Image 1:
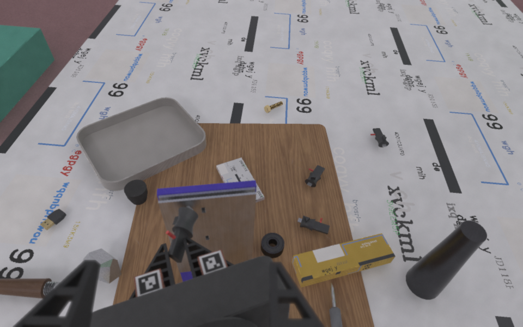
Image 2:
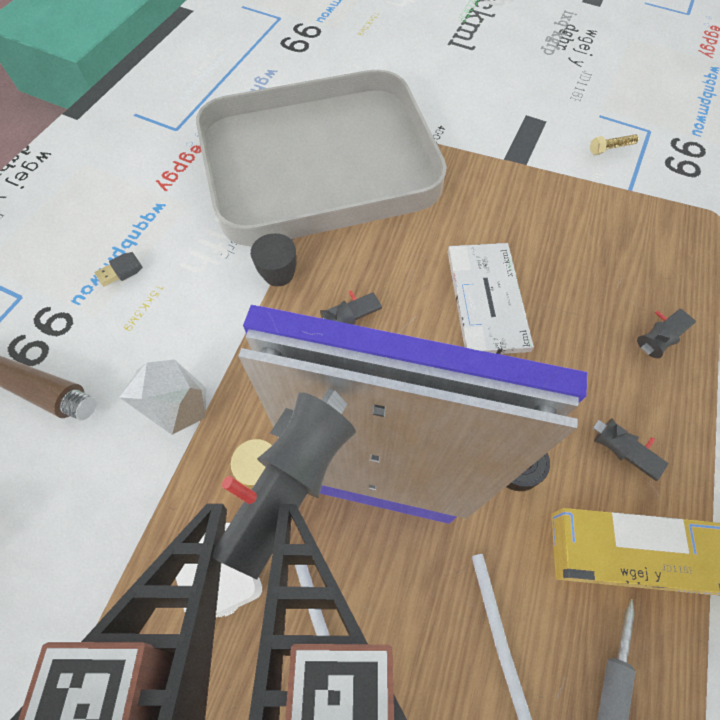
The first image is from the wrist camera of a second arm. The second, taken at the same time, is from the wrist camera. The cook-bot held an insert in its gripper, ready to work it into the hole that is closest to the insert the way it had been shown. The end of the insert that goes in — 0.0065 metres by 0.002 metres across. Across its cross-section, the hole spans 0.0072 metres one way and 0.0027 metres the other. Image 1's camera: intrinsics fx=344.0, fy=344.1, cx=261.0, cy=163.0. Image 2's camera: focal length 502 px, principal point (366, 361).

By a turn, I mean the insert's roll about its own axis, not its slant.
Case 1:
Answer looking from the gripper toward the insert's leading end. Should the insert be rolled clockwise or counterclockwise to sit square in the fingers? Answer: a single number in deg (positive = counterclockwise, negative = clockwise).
-31
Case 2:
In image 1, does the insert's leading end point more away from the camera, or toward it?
Away
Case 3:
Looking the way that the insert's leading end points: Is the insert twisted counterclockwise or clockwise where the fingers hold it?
Counterclockwise
